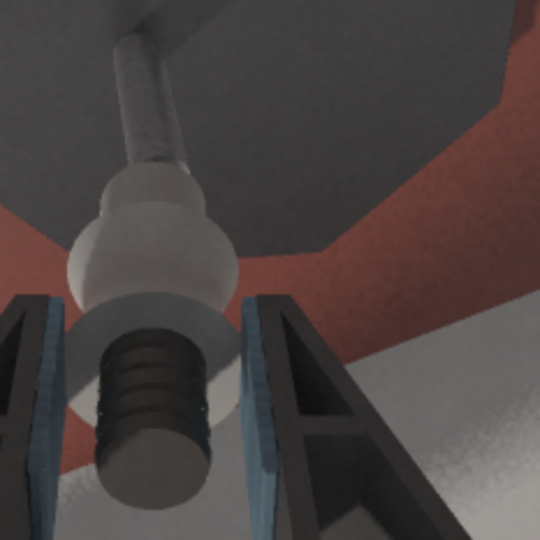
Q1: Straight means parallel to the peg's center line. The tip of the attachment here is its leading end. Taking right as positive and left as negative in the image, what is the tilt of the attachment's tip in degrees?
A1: 6°
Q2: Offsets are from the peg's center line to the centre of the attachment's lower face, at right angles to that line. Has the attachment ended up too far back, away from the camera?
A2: No
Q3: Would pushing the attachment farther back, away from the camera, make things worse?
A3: No
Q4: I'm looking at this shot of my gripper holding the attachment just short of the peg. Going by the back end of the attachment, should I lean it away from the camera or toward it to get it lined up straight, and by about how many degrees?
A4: Away from the camera, 3°
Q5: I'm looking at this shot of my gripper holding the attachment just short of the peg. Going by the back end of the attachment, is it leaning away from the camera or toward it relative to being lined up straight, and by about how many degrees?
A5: Toward the camera, 3°
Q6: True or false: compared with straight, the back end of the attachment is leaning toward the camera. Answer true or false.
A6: true
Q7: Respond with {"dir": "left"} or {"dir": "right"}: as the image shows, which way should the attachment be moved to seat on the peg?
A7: {"dir": "right"}
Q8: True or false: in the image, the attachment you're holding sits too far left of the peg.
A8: True
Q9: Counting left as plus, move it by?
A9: -2 mm
